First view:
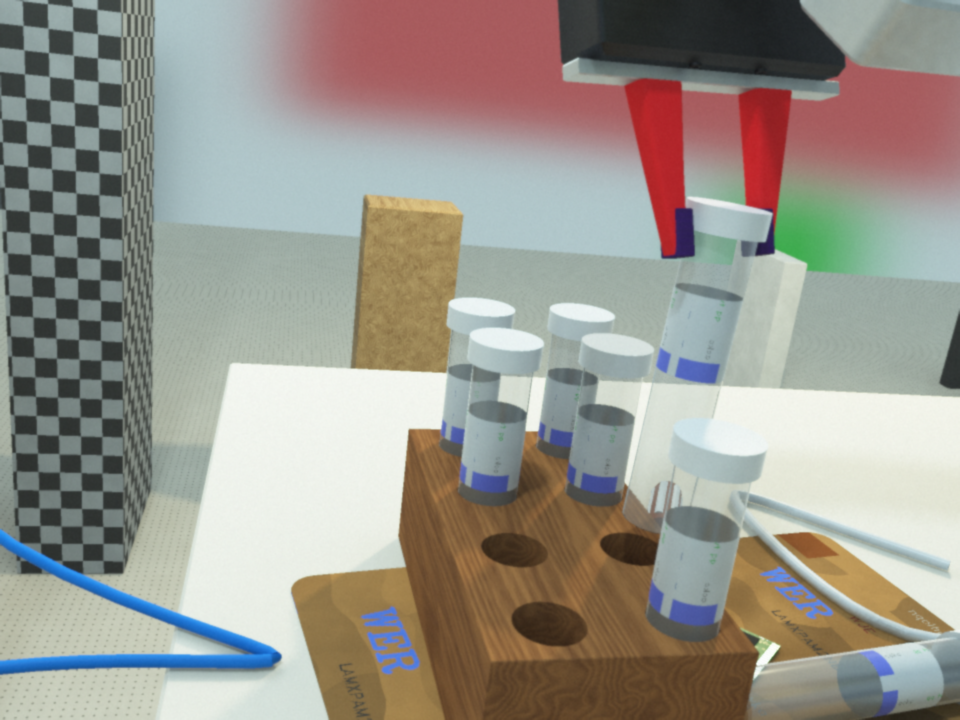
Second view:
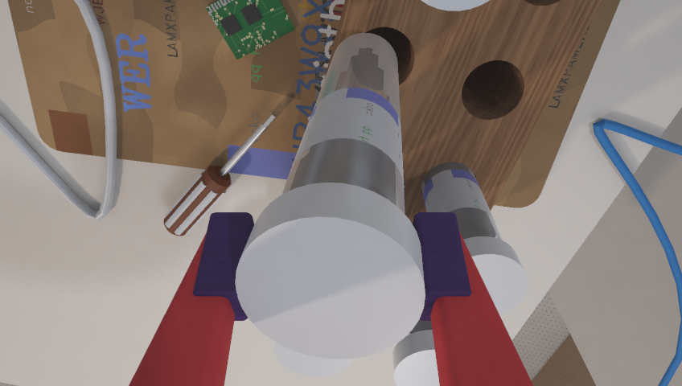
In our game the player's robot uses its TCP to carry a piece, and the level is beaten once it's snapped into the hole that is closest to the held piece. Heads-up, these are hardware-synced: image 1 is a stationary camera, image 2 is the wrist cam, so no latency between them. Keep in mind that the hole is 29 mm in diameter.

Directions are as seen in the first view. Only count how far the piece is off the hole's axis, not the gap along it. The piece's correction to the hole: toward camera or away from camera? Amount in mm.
Toward camera, 4.9 mm.
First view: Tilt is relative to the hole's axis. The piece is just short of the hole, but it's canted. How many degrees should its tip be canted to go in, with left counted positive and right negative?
-2.5°
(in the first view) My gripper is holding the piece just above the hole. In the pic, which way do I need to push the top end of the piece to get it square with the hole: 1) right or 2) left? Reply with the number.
2
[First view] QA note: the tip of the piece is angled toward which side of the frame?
Left
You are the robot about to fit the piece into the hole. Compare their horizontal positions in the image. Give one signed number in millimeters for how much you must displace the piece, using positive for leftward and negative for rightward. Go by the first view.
+6.9 mm
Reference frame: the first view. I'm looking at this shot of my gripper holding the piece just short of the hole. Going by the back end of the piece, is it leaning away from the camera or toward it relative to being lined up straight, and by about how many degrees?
Away from the camera, 2.4°
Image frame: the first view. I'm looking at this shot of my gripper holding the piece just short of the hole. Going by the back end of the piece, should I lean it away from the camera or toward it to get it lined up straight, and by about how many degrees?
Toward the camera, 2.4°
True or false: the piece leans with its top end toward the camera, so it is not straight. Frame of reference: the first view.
False
